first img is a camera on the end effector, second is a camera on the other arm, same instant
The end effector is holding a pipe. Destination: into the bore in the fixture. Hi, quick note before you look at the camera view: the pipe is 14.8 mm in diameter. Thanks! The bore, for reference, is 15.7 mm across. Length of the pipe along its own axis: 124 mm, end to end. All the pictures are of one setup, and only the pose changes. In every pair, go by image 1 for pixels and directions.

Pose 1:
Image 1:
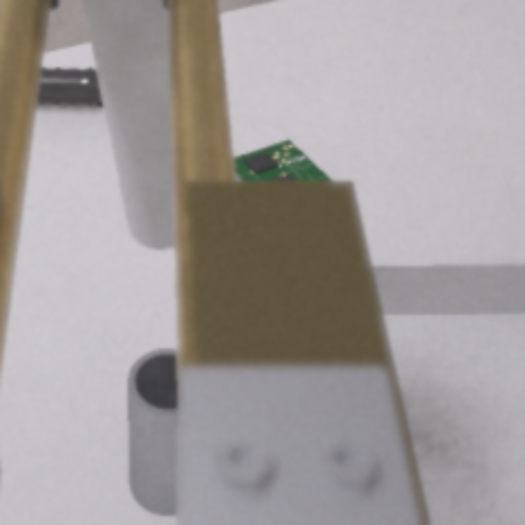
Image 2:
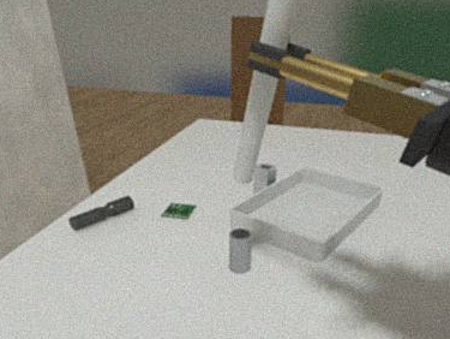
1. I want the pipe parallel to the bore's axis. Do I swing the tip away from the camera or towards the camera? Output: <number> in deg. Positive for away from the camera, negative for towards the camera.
-17
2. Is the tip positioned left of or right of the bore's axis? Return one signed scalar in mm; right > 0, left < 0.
-2
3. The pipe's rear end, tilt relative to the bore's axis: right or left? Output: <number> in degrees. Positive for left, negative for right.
5
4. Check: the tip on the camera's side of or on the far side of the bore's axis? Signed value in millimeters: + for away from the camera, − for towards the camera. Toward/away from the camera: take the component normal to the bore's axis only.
-2

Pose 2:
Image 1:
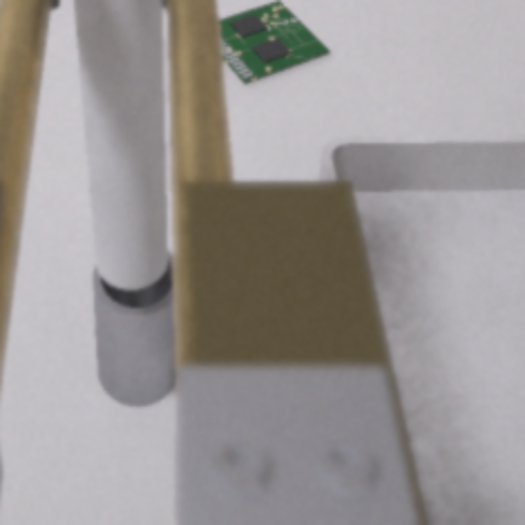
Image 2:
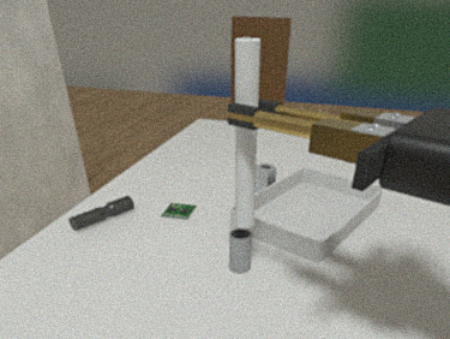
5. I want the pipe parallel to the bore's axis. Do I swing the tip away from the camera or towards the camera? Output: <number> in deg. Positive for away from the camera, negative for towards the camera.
0
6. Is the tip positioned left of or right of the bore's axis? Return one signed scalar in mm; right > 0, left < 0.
-1
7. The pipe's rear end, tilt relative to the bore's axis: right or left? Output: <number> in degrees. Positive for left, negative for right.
1
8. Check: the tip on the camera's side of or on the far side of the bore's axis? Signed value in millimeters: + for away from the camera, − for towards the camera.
-4

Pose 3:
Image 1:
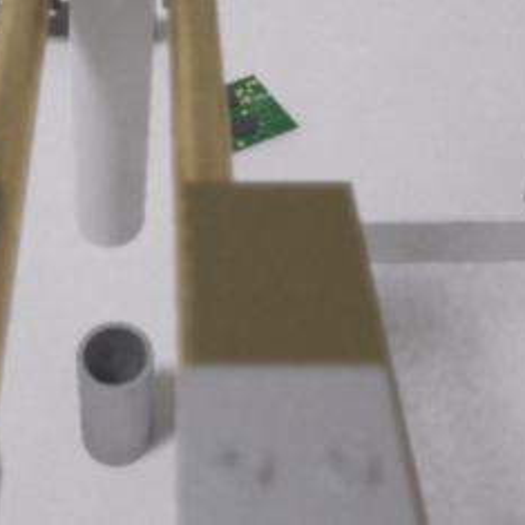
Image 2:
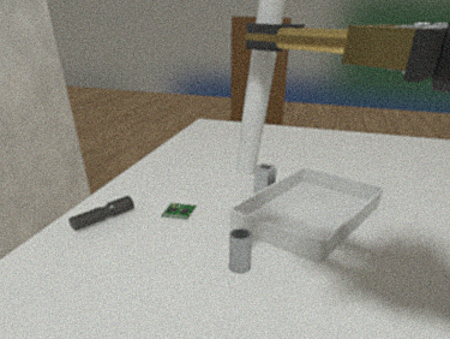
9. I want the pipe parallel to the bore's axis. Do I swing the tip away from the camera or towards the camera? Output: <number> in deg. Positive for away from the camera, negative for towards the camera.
-7
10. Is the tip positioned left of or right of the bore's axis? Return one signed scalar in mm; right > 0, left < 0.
0
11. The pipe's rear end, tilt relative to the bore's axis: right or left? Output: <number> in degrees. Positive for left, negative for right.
-1
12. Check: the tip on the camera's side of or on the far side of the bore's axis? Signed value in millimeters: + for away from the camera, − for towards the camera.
-3
